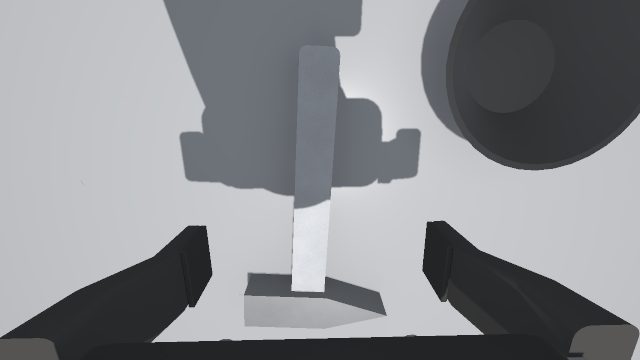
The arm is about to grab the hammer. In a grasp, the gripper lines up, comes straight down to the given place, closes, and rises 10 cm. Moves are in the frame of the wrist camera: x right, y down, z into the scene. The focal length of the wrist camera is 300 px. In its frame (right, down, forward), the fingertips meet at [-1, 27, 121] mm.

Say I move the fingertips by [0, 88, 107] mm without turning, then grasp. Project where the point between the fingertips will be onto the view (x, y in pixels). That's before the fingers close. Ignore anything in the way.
[318, 331]

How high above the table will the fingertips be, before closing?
11 mm

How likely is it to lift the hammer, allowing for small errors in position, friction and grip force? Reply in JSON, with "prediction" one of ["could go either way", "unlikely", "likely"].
{"prediction": "unlikely"}

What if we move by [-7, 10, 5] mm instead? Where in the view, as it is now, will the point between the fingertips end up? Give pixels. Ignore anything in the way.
[301, 270]

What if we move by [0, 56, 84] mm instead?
[318, 302]

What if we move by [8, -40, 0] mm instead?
[338, 147]

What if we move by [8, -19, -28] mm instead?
[343, 208]

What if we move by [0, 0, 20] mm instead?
[317, 238]

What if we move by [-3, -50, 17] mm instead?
[312, 131]

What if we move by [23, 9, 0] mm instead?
[374, 270]

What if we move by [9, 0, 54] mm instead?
[334, 227]
